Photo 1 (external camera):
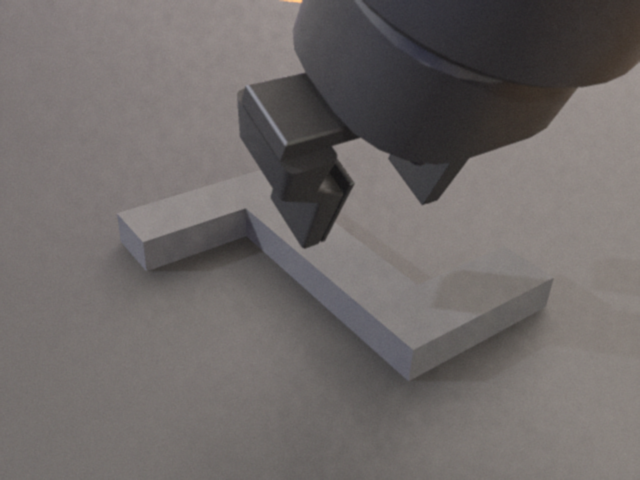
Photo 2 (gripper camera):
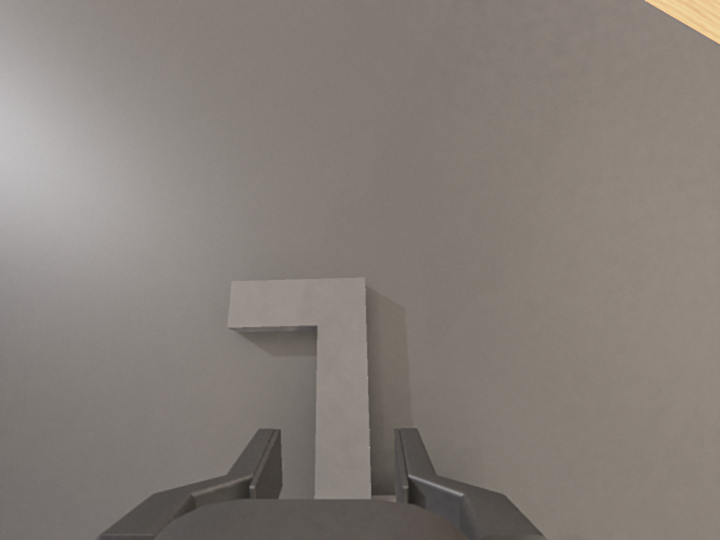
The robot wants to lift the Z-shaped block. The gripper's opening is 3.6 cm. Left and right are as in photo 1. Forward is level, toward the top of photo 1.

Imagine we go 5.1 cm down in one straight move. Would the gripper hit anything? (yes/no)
yes
